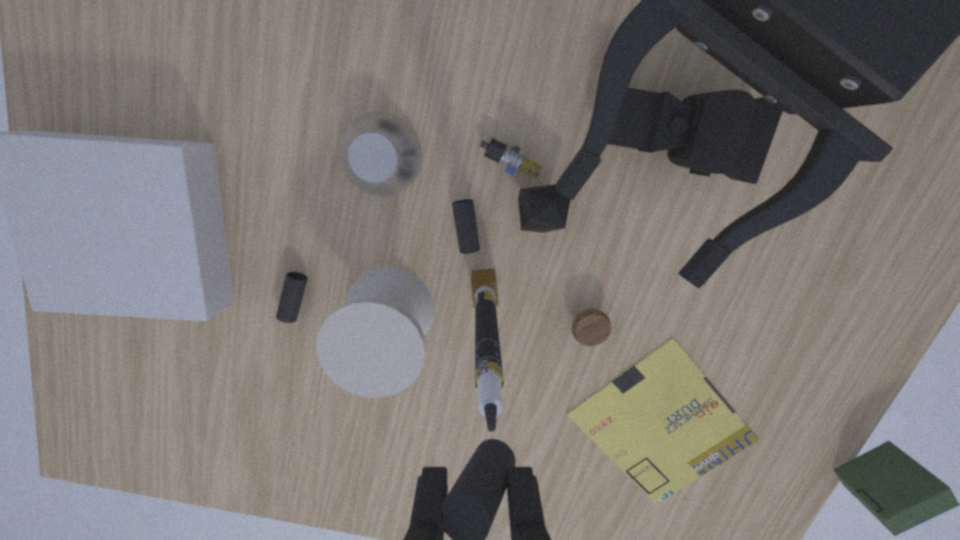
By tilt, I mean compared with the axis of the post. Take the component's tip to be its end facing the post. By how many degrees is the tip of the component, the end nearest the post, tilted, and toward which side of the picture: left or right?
16° to the right
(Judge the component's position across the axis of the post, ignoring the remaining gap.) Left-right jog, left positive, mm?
0.7 mm
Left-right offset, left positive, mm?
-0.7 mm
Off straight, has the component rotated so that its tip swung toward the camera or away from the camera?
Away from the camera
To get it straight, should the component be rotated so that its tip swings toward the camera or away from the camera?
Toward the camera
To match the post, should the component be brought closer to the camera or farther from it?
Closer
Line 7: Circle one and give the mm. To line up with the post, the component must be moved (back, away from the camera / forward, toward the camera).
Forward, toward the camera, 1.8 mm
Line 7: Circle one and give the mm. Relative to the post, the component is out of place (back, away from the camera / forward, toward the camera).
Back, away from the camera, 1.8 mm
